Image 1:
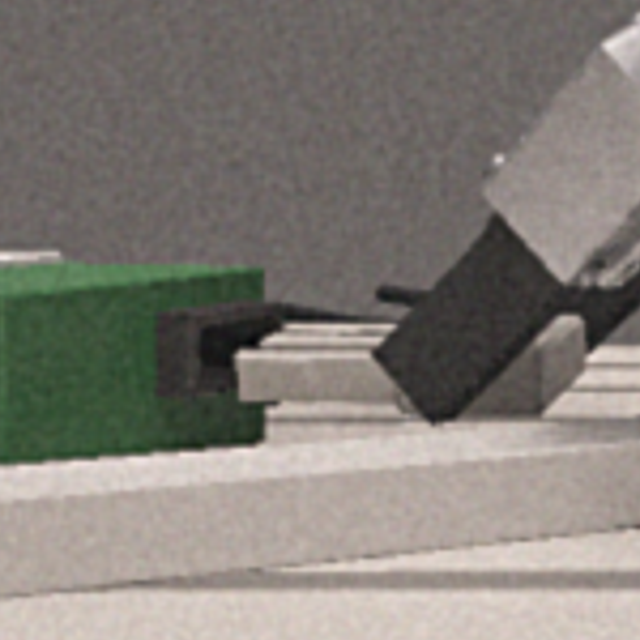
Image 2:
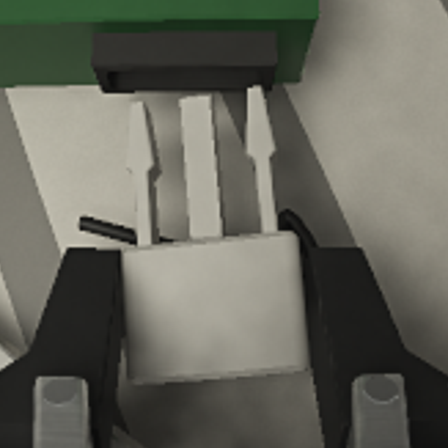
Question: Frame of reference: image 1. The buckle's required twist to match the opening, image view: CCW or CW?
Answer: CW
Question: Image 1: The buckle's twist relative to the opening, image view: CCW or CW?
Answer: CCW
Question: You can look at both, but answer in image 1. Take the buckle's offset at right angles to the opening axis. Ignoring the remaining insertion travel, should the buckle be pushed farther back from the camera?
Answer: No.
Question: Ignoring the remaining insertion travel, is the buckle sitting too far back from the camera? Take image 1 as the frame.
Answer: Yes.
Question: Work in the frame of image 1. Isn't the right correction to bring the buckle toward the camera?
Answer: Yes
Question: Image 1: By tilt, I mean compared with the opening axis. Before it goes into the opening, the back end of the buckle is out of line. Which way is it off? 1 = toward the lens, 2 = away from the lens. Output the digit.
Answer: 2
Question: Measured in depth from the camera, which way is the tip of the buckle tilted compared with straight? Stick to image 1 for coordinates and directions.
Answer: Toward the camera
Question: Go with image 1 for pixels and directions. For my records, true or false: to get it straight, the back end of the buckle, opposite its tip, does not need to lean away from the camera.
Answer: True
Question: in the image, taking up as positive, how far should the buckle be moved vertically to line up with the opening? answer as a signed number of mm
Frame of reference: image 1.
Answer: +2.0 mm
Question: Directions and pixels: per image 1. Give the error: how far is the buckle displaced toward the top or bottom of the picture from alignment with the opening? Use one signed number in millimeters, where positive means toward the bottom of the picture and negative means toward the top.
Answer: +2.0 mm
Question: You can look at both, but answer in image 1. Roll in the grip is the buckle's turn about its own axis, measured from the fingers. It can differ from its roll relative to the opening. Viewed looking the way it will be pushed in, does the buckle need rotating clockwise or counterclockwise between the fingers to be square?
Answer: clockwise
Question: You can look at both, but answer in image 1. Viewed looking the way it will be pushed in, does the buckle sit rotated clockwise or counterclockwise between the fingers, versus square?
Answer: counterclockwise
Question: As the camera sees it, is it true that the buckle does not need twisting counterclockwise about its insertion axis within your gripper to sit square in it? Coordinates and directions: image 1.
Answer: Yes
